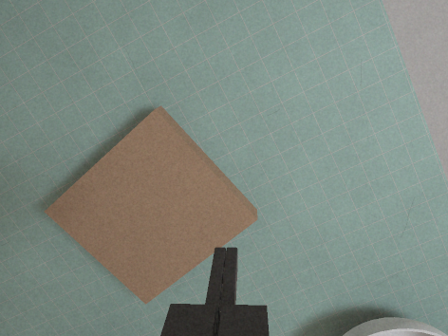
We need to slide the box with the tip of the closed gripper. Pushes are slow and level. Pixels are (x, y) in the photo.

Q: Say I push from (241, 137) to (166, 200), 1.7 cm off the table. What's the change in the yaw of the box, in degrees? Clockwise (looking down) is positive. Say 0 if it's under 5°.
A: 0
